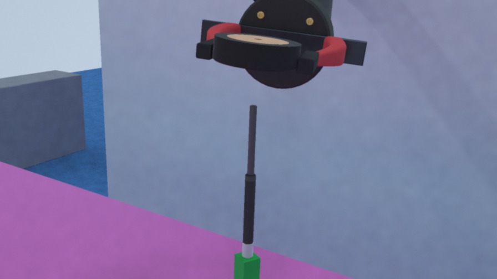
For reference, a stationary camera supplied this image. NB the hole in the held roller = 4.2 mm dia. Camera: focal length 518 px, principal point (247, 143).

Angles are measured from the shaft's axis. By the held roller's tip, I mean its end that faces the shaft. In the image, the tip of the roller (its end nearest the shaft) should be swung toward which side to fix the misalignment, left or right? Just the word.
right
